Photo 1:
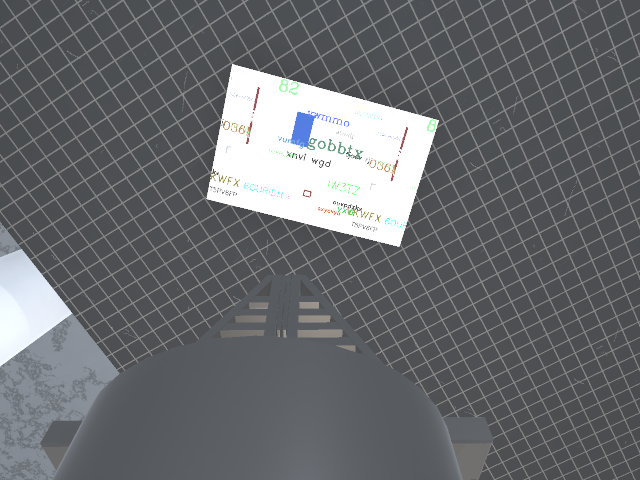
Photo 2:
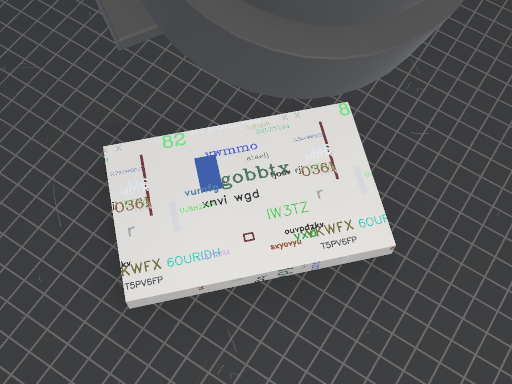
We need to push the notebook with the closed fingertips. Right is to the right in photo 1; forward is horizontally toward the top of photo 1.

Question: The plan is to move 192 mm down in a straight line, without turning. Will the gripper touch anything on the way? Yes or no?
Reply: Yes
